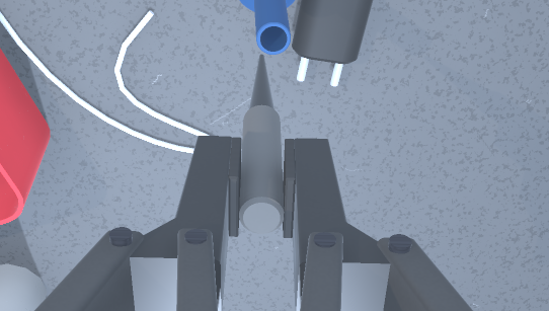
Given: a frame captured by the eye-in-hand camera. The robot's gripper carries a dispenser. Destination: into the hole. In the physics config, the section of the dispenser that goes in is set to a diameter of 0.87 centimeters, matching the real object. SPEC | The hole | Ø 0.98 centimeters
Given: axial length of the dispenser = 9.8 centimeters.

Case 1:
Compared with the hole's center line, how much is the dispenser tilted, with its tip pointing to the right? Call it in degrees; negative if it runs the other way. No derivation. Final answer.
2
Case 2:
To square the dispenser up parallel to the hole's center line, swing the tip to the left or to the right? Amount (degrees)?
2 degrees left
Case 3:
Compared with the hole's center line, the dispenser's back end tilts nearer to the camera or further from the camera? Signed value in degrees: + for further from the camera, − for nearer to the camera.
-2
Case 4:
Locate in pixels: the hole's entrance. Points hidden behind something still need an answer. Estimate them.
[273, 39]
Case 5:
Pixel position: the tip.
[261, 56]
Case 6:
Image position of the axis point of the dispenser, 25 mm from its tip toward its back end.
[261, 87]
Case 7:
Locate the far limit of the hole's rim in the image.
[274, 51]
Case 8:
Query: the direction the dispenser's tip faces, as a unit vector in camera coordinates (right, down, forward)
[0.00, -0.57, 0.82]
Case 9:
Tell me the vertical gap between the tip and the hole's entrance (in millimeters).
14
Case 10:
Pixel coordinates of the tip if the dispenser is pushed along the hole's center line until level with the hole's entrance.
[260, 40]
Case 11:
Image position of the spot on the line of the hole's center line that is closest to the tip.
[275, 55]
